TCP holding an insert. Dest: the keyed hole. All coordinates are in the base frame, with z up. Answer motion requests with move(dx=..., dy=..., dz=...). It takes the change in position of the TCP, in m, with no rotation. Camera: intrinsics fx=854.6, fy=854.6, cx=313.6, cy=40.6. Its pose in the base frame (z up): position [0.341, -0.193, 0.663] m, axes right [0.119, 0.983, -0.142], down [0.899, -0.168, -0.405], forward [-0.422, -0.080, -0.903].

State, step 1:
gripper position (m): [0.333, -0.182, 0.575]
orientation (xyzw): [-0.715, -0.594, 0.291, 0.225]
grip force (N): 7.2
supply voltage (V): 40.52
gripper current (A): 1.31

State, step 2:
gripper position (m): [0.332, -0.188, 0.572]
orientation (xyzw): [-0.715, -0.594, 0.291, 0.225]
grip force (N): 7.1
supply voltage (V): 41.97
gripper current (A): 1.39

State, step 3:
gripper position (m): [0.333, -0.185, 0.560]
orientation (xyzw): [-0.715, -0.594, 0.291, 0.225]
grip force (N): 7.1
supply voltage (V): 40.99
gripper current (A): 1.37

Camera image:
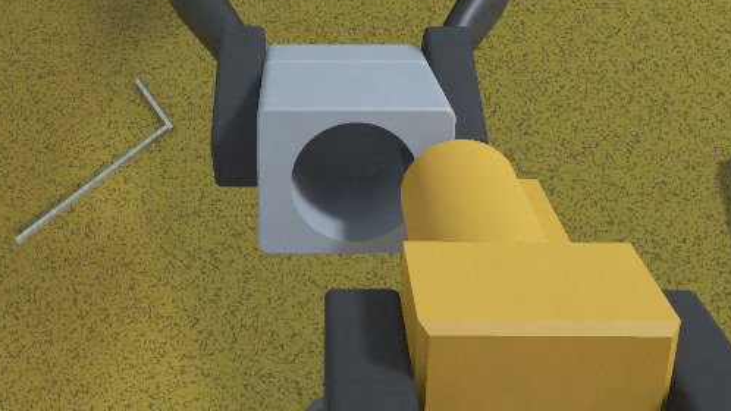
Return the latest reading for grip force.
7.1 N
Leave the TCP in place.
move(dx=0.000, dy=0.000, dz=0.000)
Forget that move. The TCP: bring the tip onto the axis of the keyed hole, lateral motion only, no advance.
move(dx=-0.002, dy=-0.015, dz=0.003)
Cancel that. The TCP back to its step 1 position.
move(dx=0.000, dy=0.003, dz=0.015)
